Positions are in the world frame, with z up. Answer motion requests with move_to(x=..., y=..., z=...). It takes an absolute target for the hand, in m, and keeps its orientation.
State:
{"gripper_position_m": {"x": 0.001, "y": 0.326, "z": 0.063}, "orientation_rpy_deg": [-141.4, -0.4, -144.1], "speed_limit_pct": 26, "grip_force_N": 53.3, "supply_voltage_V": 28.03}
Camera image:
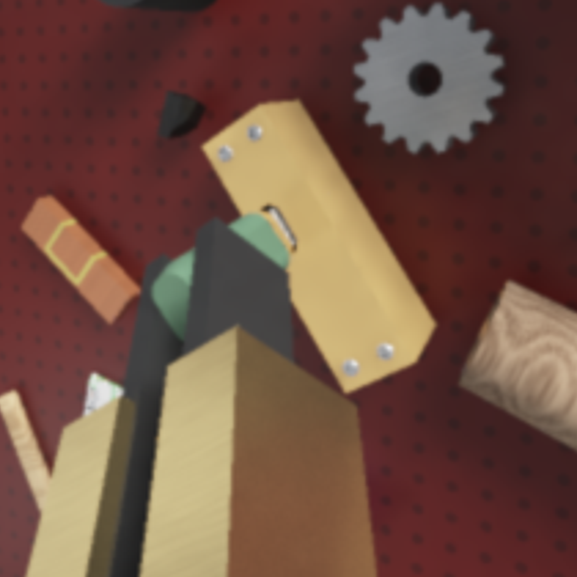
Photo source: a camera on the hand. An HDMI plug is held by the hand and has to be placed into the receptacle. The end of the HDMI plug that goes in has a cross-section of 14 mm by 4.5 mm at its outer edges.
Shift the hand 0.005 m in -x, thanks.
move_to(x=-0.004, y=0.326, z=0.063)
